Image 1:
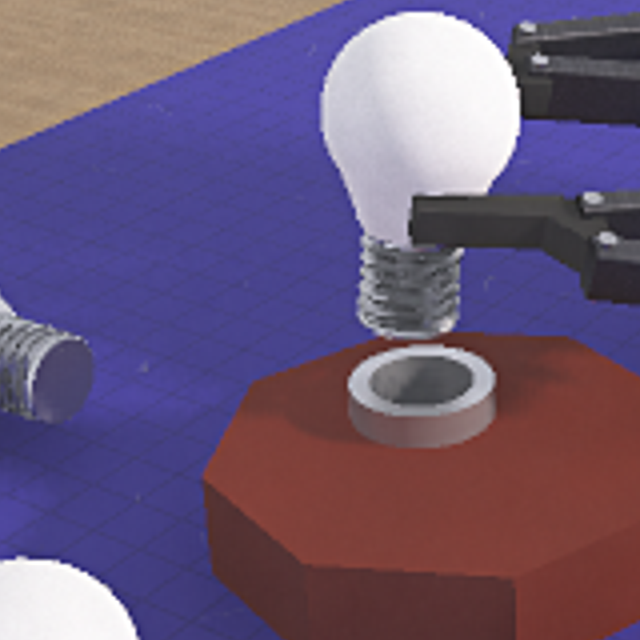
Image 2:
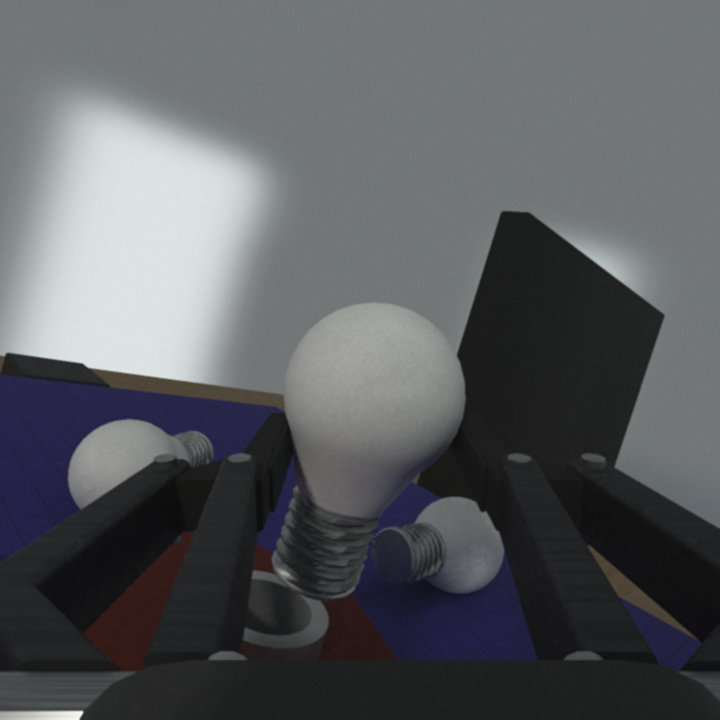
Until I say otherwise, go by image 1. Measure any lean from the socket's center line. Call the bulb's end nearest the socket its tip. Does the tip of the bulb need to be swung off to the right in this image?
Yes.
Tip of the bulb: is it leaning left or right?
Left.
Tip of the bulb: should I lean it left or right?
Right.
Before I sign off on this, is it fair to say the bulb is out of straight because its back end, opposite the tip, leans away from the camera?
Yes
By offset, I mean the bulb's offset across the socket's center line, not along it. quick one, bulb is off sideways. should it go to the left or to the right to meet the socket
to the right
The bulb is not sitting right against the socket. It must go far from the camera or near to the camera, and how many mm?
Near to the camera, by 10 mm.
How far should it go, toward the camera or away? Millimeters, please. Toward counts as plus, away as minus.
+10 mm
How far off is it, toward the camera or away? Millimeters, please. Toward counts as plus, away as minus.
-10 mm
